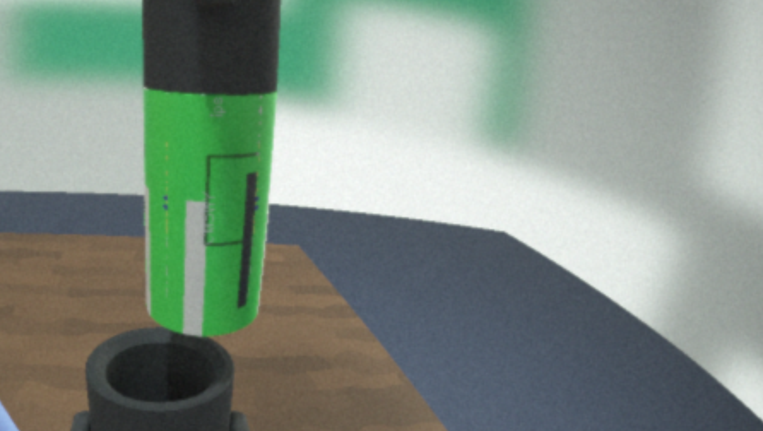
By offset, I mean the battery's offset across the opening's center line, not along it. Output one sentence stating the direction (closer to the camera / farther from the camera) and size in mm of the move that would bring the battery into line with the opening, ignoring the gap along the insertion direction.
Move it 1.0 mm farther from the camera.
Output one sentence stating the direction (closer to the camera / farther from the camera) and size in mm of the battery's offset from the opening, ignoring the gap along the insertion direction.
The battery is 1.0 mm closer to the camera.
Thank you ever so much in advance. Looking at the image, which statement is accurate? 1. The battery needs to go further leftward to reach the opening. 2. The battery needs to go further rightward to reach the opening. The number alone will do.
1
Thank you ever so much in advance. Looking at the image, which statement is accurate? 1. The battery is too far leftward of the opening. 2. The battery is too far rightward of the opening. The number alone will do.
2
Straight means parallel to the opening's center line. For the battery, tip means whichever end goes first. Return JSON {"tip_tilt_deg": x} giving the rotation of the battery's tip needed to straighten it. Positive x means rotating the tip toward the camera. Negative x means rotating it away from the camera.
{"tip_tilt_deg": 4}
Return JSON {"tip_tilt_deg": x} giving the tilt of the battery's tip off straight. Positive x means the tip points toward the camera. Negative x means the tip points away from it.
{"tip_tilt_deg": -4}
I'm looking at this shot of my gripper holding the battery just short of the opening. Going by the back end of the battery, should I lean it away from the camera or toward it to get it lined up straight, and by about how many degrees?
Away from the camera, 4°
